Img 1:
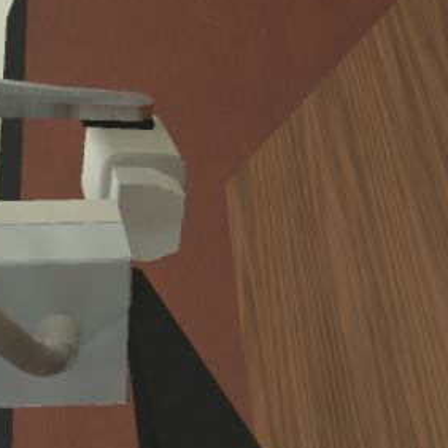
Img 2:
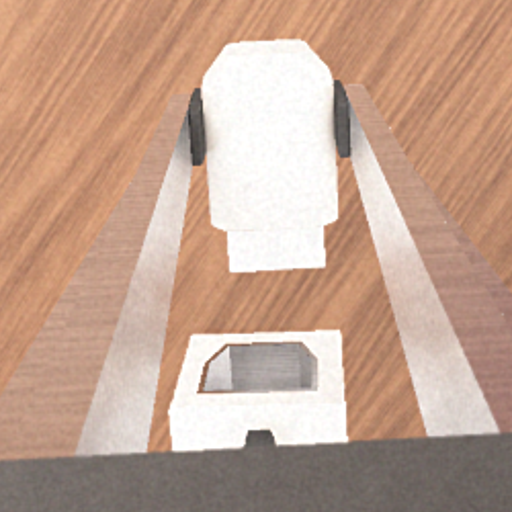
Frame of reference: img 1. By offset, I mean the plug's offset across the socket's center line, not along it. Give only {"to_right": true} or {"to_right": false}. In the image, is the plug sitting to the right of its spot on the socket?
{"to_right": true}
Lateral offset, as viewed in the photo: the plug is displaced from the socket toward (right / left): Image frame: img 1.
Right
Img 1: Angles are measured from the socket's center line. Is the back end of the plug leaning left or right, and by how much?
Left, 2°
